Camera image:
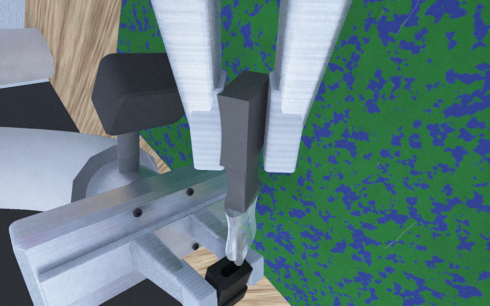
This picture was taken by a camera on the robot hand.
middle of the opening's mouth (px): [230, 268]
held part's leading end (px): [240, 257]
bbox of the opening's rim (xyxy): [220, 260, 240, 277]
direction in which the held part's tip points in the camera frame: [-0.03, 0.79, 0.61]
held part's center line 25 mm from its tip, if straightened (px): [254, 222]
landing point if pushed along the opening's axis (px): [238, 264]

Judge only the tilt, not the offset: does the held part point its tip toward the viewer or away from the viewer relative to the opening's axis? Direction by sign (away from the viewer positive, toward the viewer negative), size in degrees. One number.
+5.0

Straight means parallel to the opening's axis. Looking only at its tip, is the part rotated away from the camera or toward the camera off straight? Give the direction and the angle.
Away from the camera, 5.0°

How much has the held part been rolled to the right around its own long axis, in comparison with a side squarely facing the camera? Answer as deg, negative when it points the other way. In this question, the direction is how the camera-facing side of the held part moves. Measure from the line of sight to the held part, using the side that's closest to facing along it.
-20.6

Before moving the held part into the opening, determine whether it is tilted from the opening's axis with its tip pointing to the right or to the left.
right

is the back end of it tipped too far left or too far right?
left

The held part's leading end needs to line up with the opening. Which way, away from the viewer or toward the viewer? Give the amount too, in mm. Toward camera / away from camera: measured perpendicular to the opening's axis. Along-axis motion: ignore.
3.8 mm toward

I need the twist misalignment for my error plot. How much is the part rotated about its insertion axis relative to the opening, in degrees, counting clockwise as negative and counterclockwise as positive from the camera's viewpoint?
27.1°

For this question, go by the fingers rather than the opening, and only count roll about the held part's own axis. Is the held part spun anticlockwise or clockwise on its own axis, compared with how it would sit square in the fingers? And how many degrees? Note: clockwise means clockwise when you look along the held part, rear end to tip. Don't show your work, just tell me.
20.3° clockwise

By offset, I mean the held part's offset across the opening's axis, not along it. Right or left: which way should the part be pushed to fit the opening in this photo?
It should be pushed to the left.
